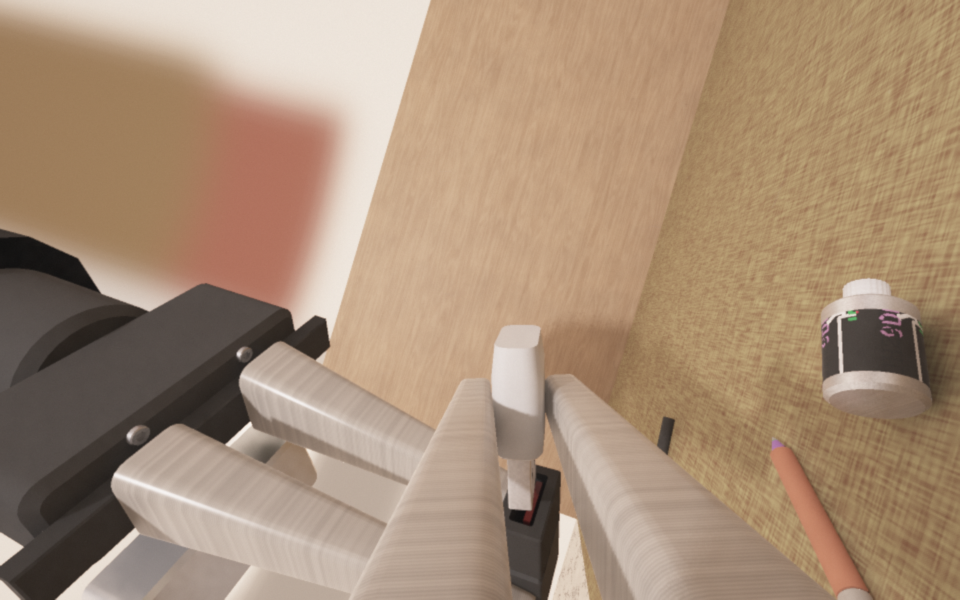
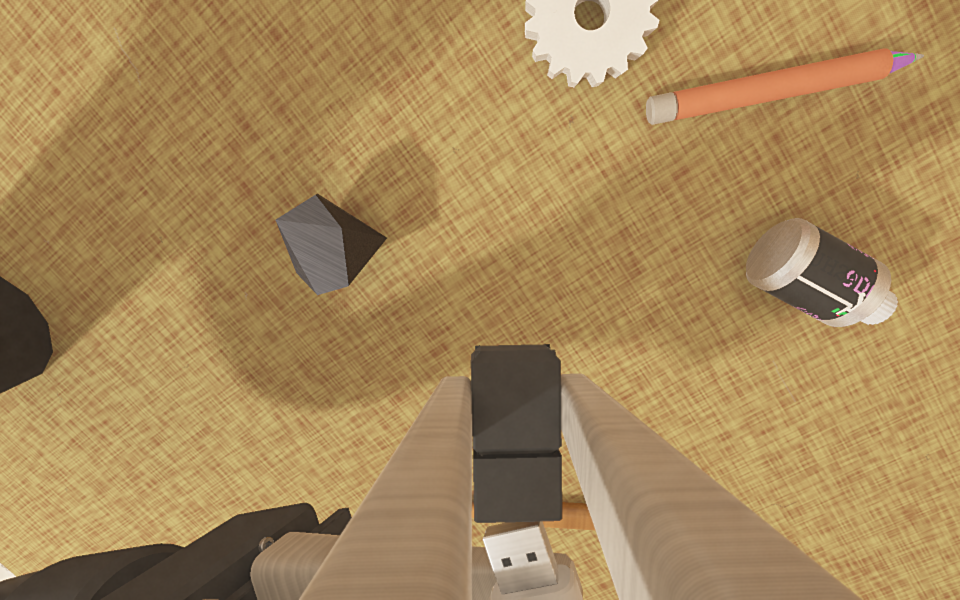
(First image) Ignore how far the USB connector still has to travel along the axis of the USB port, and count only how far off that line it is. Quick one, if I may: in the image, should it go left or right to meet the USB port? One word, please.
right

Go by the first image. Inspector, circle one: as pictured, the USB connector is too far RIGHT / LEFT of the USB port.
Left

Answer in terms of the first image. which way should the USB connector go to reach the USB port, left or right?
right

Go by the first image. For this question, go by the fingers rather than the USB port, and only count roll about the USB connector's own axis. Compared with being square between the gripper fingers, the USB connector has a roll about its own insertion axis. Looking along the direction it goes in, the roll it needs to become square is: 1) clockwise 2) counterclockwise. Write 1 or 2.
2

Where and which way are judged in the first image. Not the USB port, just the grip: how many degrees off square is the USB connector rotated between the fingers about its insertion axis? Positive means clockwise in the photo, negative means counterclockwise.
11°

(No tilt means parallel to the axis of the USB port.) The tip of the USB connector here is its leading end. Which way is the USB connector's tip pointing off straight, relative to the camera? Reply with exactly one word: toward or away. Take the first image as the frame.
toward

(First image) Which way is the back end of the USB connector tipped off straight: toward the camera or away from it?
The back end is tipped away from the camera.

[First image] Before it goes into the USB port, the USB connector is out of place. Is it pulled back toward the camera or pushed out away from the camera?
Pulled back

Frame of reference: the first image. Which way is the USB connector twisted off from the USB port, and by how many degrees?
Counterclockwise, 12°
